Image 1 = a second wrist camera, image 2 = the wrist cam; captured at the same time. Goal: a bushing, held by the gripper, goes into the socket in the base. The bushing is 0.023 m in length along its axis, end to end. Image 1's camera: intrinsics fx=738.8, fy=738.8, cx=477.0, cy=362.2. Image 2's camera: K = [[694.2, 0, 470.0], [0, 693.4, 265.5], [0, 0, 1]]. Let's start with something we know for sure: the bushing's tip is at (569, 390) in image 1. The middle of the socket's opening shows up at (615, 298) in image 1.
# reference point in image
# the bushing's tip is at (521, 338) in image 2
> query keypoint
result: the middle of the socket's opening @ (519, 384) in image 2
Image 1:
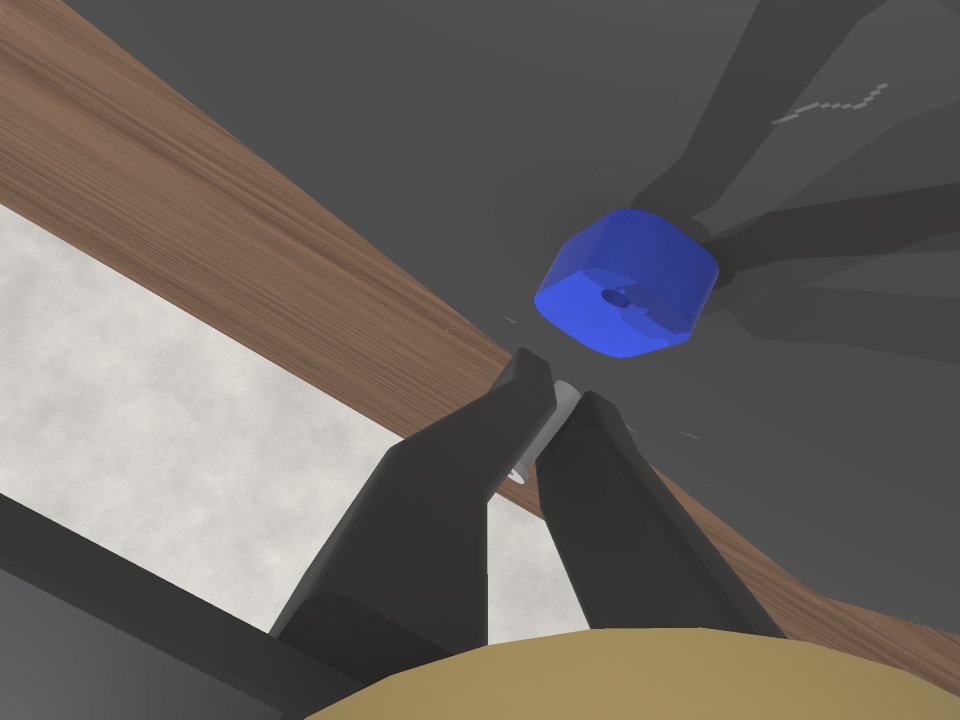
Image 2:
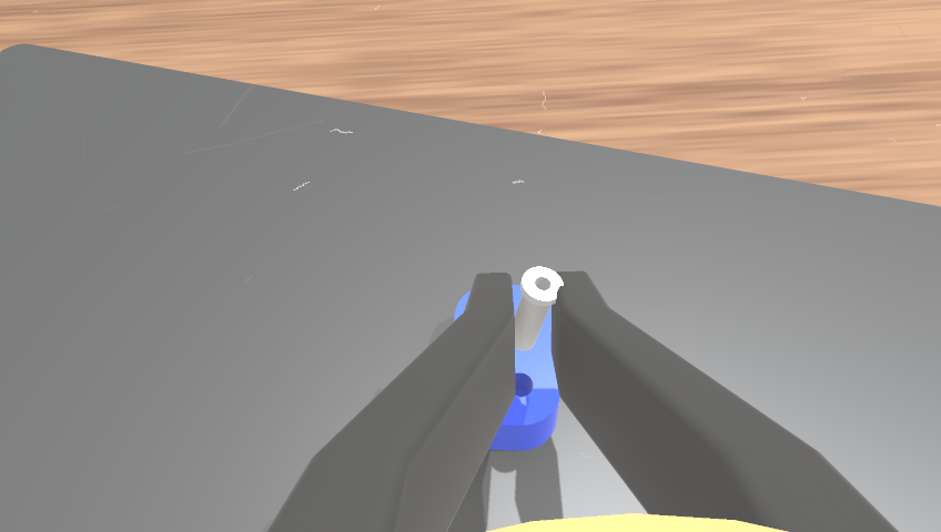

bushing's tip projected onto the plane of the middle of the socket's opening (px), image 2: (519, 387)
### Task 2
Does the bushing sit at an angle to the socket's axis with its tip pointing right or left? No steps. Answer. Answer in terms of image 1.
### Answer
right
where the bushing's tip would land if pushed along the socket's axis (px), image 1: (616, 297)
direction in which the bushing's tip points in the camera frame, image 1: [0.62, -0.73, 0.30]
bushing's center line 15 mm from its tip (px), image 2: (534, 304)
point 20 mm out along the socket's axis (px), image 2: (520, 348)
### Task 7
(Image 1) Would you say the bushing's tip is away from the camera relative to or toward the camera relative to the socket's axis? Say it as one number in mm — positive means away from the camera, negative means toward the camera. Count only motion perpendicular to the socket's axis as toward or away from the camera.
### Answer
-0.7
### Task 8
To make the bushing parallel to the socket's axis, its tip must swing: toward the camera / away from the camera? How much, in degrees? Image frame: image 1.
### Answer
2° toward
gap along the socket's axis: 26.1 mm
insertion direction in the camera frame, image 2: [0.04, 0.60, 0.80]
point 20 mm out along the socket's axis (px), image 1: (579, 369)
